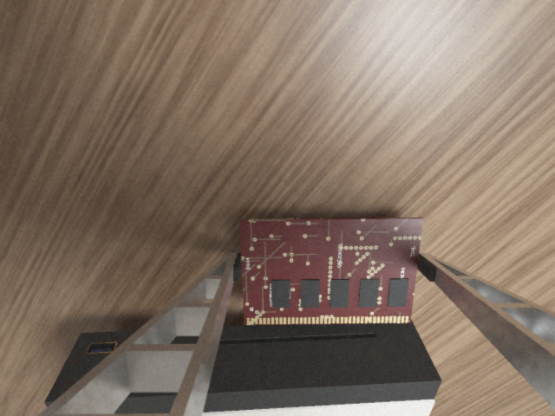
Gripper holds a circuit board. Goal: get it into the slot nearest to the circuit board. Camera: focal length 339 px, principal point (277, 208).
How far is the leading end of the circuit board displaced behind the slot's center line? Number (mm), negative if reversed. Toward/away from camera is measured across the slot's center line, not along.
3.6
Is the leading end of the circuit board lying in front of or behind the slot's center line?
Behind
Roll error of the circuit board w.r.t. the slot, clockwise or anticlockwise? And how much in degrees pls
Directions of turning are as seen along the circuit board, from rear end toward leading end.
3° clockwise
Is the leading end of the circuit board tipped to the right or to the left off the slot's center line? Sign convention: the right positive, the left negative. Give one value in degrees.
3
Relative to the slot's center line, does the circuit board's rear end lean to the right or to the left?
Left
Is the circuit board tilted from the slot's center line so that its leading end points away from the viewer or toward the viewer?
Toward
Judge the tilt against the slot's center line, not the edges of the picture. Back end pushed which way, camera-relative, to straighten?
Toward the camera.
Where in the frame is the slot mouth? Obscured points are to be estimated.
(296, 338)
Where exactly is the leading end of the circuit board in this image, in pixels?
(327, 323)
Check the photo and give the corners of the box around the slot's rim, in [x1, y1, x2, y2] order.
[216, 333, 375, 344]
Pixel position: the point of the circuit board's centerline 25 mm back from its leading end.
(329, 277)
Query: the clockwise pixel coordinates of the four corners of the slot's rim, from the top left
(216, 340), (373, 333), (375, 336), (216, 344)
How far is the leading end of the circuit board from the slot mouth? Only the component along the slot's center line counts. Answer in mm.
10.1 mm
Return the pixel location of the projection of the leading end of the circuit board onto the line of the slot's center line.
(297, 325)
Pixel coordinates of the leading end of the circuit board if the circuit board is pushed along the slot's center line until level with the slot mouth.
(325, 336)
